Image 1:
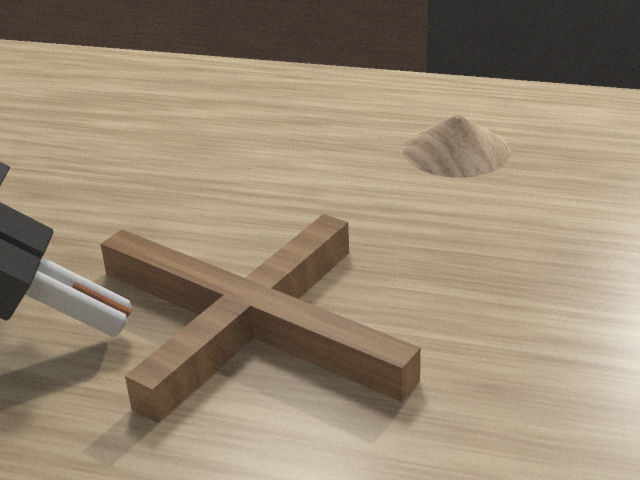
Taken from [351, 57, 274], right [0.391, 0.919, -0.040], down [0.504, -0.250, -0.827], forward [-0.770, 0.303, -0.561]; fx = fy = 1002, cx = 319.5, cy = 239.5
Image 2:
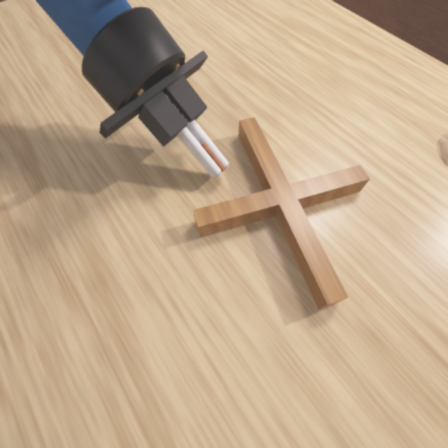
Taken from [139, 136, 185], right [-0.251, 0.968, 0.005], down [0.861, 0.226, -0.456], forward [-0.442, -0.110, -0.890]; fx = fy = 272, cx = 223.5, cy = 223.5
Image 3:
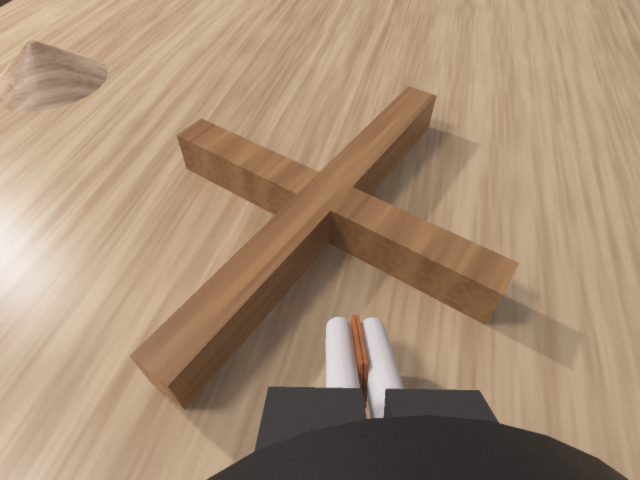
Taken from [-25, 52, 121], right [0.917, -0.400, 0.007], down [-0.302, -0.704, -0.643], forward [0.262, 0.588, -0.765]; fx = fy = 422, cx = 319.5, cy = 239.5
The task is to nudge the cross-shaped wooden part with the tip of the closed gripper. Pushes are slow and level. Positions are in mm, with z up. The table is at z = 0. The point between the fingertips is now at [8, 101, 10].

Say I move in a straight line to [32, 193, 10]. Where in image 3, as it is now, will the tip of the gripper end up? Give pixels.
[310, 136]

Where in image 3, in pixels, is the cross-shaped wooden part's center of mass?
[324, 207]

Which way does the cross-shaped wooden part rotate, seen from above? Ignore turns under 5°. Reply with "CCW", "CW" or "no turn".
no turn
